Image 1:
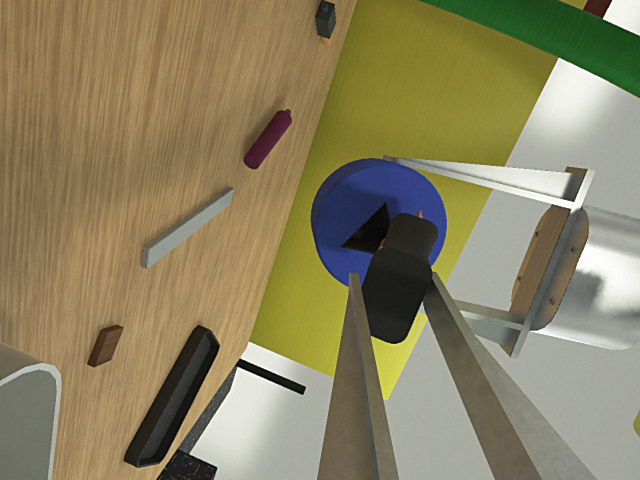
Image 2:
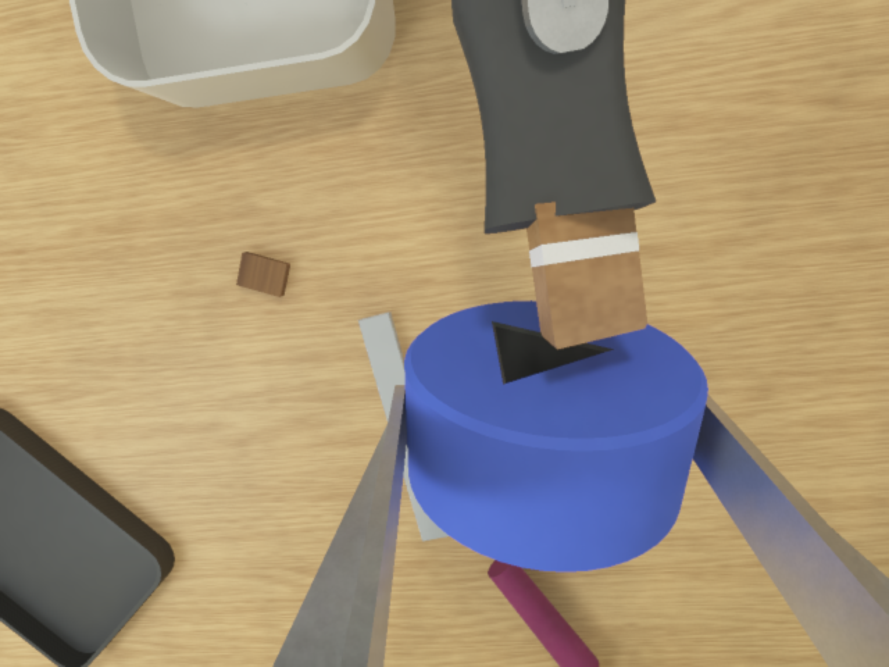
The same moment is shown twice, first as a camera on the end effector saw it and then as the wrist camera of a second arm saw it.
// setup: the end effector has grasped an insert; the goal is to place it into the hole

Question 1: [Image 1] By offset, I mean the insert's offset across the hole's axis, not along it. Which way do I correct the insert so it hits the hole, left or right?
left
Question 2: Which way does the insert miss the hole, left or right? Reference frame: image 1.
right
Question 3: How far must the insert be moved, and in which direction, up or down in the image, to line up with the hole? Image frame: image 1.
3.4 mm down
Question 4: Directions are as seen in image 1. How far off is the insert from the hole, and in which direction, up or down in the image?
3.4 mm up
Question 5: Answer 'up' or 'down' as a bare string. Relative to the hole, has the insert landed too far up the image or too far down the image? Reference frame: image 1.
up
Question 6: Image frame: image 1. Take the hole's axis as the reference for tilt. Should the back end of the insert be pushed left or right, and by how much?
Right, 22.1°
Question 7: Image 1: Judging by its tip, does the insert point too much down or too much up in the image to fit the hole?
up
